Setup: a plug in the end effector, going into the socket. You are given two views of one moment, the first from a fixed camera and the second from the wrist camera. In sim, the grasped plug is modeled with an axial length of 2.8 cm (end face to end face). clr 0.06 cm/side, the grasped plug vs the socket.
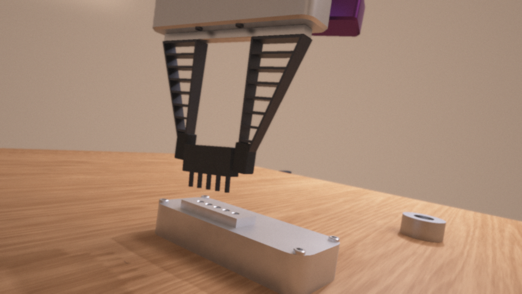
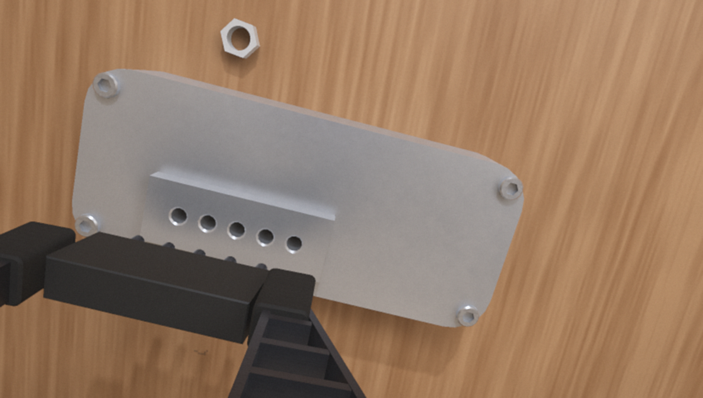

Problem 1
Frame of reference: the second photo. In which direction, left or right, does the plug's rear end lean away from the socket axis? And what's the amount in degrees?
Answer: 5° left
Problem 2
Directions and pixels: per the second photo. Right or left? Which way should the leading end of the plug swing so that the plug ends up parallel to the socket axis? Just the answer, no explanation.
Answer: Left
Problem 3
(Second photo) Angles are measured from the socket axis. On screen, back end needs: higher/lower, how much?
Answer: Lower, 2°
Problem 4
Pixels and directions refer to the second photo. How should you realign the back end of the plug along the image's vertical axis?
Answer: Tilt it down
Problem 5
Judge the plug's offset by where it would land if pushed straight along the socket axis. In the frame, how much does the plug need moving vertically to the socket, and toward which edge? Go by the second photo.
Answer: 3 mm, toward the top edge
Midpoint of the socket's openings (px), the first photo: (217, 207)
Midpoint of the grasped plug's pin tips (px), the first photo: (208, 189)
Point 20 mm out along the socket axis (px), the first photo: (221, 176)
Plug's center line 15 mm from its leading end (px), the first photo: (209, 166)
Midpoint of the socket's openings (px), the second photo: (236, 230)
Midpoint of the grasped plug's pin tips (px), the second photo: (199, 255)
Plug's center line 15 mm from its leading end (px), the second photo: (173, 276)
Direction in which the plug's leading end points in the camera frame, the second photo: [0.08, -0.20, 0.98]
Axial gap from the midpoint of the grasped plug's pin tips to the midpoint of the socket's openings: 1.1 cm
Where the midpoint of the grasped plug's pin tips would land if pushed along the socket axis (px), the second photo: (211, 241)
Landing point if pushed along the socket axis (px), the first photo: (205, 205)
